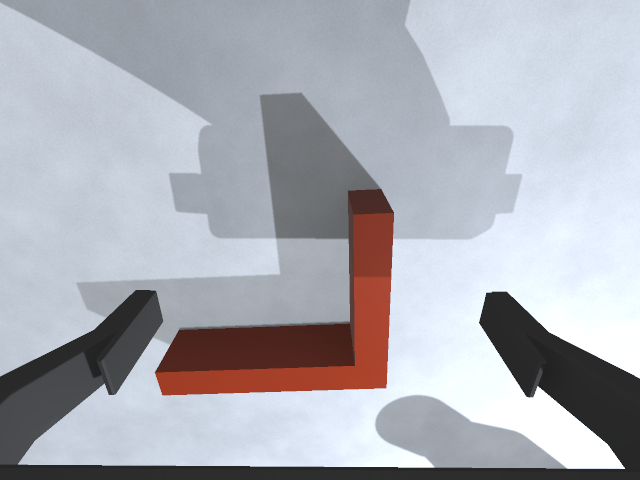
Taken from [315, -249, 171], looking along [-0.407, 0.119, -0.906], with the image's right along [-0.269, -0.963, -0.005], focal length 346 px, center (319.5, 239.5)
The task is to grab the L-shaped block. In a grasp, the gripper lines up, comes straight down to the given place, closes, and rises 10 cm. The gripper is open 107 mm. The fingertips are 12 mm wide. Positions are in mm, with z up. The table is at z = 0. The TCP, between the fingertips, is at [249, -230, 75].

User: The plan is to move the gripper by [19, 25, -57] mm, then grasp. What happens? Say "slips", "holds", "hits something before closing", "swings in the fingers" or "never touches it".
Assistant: hits something before closing

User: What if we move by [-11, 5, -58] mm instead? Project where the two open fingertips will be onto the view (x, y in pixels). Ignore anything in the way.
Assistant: [210, 256] and [424, 257]

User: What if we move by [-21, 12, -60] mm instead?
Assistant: [206, 273] and [413, 274]

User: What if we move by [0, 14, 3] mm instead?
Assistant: [119, 320] and [443, 321]
